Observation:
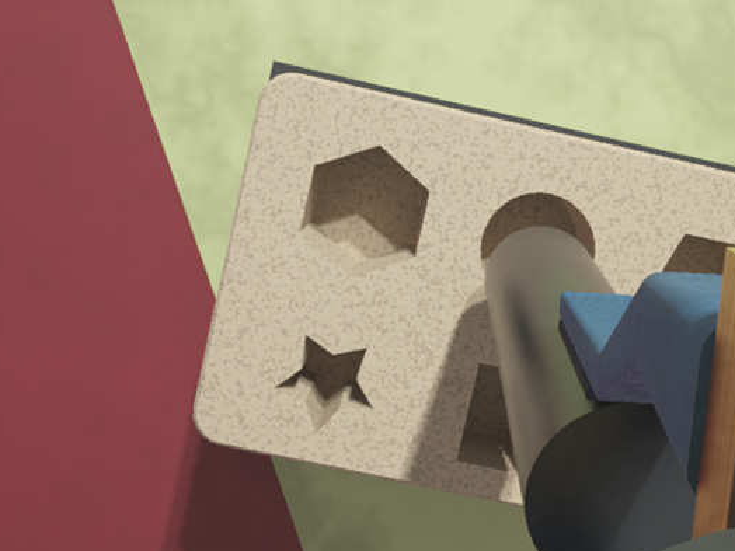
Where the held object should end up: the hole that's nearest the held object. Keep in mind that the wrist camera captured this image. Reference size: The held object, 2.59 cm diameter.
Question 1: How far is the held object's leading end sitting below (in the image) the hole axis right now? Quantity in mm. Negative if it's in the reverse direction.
5
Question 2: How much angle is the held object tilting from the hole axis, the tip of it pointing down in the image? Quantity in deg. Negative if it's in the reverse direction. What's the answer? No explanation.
-6
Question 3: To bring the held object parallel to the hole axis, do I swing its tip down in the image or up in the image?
Down
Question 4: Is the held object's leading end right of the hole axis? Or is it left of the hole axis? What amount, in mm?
2 mm left
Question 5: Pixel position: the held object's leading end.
(539, 279)
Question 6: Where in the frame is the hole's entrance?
(537, 249)
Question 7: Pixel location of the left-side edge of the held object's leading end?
(484, 279)
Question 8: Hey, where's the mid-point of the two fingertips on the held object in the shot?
(592, 413)
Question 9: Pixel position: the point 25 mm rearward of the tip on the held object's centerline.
(553, 314)
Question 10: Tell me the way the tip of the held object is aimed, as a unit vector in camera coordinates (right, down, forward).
[0.00, -0.18, 0.98]
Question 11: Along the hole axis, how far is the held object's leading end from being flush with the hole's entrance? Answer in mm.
Can't tell exactly when looking along the axis: probably 14 to 36 mm. A side view would help.
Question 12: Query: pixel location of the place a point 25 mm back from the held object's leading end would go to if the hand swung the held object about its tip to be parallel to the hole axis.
(558, 301)
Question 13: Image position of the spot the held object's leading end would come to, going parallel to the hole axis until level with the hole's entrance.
(529, 268)
